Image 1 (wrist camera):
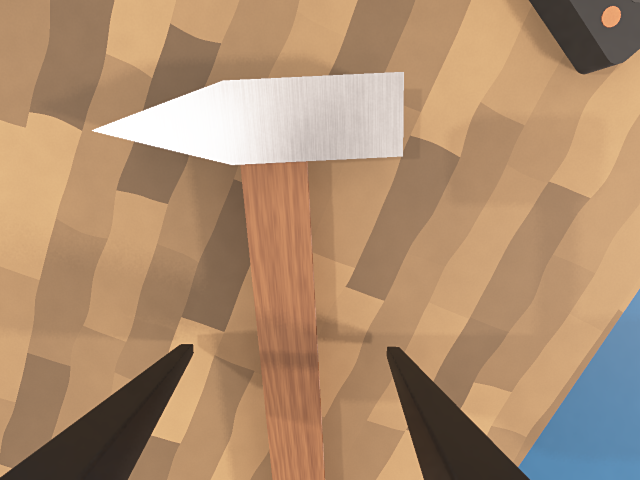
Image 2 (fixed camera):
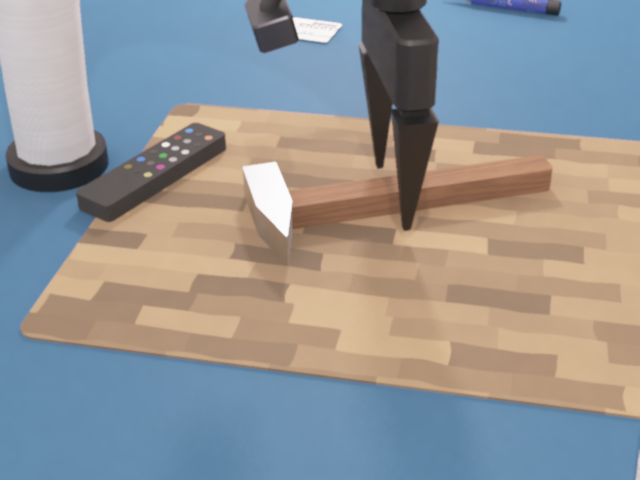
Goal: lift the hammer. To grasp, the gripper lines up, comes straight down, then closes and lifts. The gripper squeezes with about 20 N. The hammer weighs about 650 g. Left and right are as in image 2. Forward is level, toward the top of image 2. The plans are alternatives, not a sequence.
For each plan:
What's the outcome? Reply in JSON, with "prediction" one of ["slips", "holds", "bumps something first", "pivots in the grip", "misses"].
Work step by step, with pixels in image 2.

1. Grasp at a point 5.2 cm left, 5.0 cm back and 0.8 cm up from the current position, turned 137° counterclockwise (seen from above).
Open fingertips: (299, 251) and (362, 195)
Their height above the table: 1.7 cm
Way in: a finger hits the hammer at (364, 192).
Answer: {"prediction": "bumps something first"}

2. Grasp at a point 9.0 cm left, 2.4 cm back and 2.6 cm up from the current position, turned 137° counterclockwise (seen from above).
Open fingertips: (250, 214) and (316, 161)
Their height above the table: 3.5 cm
Way in: clear.
Between the pads: nothing. They close 0.7 cm short of it.
Answer: {"prediction": "misses"}
